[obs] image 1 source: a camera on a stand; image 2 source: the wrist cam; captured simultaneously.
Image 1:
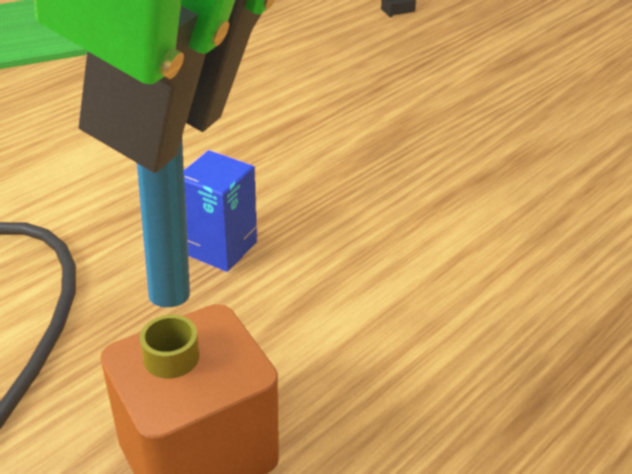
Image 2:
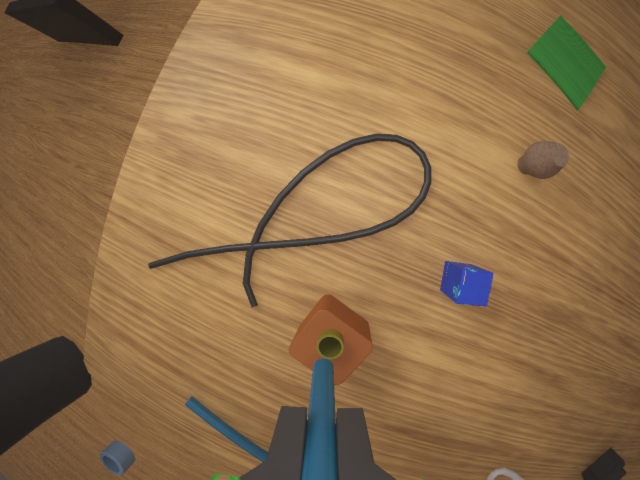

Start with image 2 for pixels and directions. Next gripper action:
Swing the grasped straw's rear end 4 degrees to the left, pivoting on its tip. Shift the grasped straw 2 mm to the right and 4 mm nearer to the camera. Then slide it straight in.
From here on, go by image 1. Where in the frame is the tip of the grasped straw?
(169, 294)
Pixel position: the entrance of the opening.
(168, 334)
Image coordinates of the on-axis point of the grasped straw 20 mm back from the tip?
(164, 225)
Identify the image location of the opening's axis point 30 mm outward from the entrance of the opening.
(156, 244)
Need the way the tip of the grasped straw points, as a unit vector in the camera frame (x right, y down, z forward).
[-0.05, 0.81, 0.59]
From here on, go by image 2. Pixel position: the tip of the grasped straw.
(323, 367)
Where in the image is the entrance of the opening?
(330, 347)
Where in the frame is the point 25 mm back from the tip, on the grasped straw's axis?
(322, 394)
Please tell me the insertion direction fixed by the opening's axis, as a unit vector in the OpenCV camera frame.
[0.10, -0.06, 0.99]
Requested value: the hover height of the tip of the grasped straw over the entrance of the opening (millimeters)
17
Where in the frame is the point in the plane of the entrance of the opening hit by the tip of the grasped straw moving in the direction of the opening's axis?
(326, 352)
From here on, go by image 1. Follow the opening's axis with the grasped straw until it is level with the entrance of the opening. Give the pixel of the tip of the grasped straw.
(175, 343)
